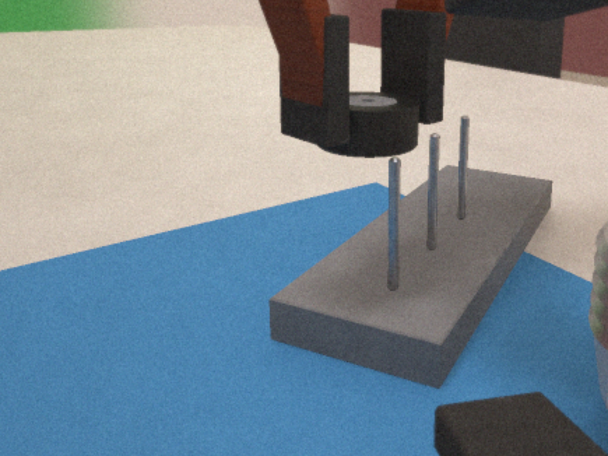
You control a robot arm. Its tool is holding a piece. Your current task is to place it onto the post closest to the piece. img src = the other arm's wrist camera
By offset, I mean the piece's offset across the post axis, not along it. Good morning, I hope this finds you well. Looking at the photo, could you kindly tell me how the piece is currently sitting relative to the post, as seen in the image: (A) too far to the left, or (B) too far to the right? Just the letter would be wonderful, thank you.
A
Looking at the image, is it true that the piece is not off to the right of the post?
Yes
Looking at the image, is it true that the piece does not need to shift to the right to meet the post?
No
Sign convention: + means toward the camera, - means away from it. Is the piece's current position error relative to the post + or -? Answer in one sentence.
The error is +.
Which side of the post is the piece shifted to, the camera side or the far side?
The camera side, 3.7 mm.
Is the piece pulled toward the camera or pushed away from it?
pulled
